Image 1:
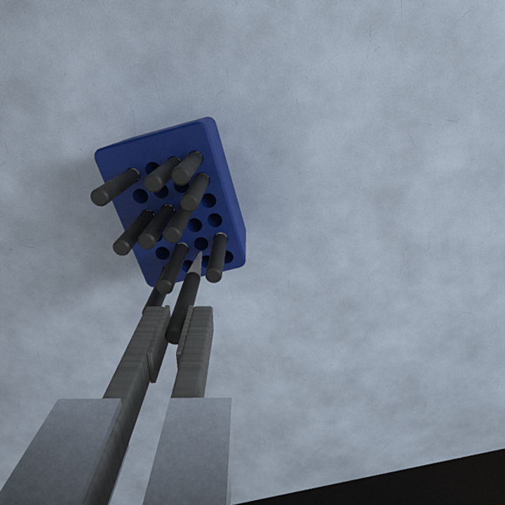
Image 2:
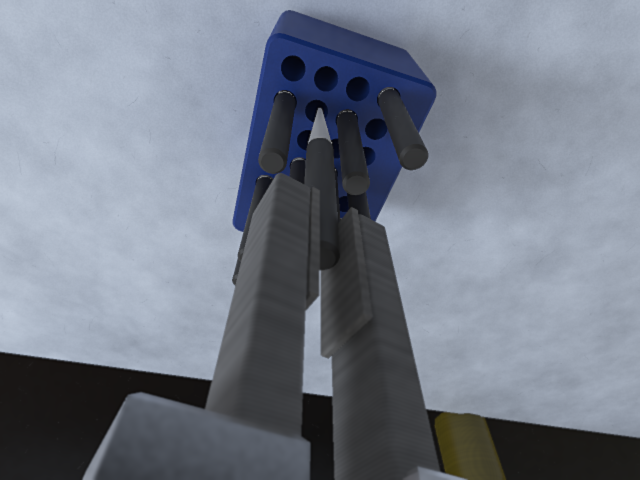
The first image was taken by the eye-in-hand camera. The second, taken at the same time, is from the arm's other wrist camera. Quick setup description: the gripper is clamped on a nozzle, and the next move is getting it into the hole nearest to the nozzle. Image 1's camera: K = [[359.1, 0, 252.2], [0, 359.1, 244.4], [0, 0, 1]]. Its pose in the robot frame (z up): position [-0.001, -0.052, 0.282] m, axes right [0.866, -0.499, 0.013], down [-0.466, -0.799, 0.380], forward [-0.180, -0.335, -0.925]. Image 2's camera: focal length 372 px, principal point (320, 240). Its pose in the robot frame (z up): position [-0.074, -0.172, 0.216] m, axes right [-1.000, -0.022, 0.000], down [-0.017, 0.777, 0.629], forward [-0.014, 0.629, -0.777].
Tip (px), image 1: (200, 252)
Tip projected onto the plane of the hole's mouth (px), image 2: (319, 104)
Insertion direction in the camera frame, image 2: [0.00, -0.63, 0.78]
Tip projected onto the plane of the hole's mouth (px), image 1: (201, 248)

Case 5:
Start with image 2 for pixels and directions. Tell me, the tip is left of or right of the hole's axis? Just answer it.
Right
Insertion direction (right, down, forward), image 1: [-0.01, -0.38, 0.92]
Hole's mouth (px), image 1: (201, 243)

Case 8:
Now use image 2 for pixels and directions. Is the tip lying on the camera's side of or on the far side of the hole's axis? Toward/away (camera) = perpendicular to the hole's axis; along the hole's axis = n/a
Camera's side

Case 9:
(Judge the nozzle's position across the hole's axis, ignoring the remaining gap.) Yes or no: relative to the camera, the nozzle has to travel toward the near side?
No
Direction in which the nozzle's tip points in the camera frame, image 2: [0.00, -0.63, 0.78]
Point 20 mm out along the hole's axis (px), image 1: (197, 256)
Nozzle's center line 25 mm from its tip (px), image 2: (319, 135)
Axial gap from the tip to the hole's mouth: 6.7 mm
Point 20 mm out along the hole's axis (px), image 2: (316, 130)
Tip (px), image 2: (319, 109)
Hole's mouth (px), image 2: (316, 111)

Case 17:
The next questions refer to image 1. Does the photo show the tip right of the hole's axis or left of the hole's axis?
Right

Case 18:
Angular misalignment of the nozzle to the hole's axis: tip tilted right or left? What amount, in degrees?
0 degrees
